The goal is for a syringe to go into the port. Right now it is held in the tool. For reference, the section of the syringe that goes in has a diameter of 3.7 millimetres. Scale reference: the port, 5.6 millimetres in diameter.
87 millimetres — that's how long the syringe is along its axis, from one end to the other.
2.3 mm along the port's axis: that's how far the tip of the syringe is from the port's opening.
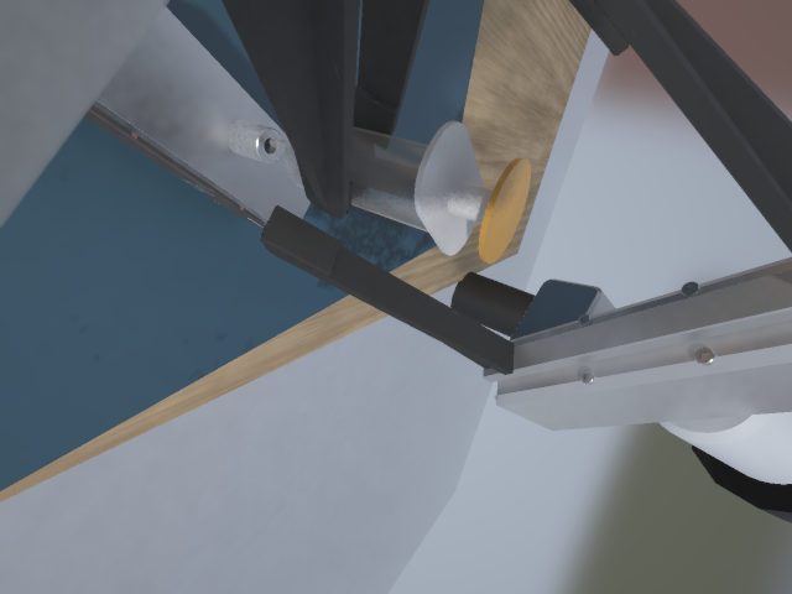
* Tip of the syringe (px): [272, 142]
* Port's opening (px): [270, 146]
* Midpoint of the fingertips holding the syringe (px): [351, 169]
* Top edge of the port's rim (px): [272, 137]
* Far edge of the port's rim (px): [276, 147]
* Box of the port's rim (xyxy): [264, 137, 276, 154]
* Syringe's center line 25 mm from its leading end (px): [326, 158]
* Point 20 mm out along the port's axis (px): [312, 158]
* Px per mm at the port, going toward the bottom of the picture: 3.0
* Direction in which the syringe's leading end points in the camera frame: [-0.82, -0.37, 0.43]
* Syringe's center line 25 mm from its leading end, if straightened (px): [327, 157]
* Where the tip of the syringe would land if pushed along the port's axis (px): [268, 140]
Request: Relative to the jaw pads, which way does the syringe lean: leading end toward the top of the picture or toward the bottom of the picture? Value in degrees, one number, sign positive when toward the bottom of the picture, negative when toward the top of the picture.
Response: 0
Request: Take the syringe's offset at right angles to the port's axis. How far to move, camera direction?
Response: 1.5 mm away from the camera.
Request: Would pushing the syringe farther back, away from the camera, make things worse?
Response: No
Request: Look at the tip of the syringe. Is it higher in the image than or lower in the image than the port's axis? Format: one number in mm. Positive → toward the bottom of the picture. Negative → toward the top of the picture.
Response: -1.5
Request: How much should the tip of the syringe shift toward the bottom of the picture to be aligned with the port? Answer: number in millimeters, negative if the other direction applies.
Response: 1.5
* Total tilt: 1°
